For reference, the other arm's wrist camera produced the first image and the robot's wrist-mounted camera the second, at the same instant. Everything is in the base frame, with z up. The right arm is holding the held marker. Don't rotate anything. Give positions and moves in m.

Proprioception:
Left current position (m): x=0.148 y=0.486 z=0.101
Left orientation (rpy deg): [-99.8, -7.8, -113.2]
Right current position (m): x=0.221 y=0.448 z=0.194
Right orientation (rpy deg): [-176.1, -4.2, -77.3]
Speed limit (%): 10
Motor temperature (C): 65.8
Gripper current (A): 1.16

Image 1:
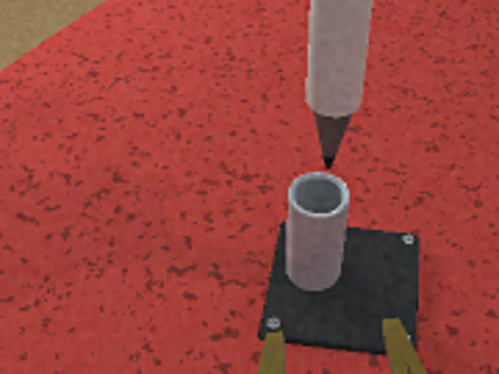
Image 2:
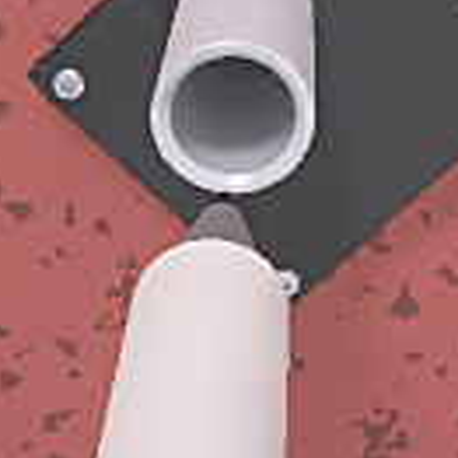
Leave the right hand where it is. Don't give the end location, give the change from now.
x=0.000 y=0.000 z=0.000
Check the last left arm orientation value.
[-99.8, -7.8, -113.2]
